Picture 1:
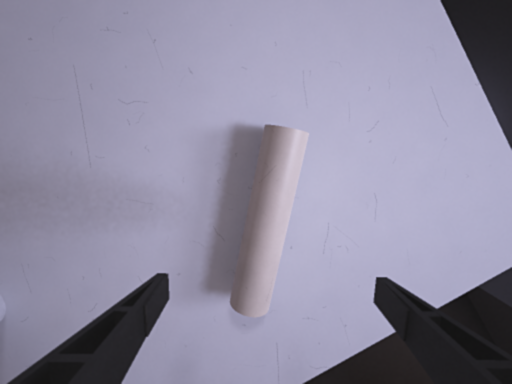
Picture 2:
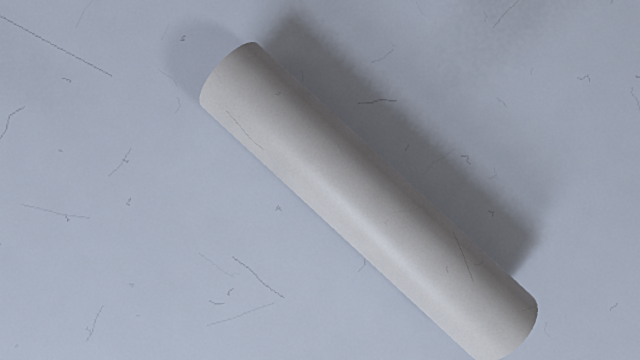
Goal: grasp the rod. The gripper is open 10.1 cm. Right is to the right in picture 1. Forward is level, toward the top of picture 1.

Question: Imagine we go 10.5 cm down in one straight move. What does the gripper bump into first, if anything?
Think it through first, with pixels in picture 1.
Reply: Path of the gripper's tip: (272, 287) to (264, 224)
Height above the table: 13.4 cm to 2.9 cm
Nothing is in the way.
Answer: Nothing
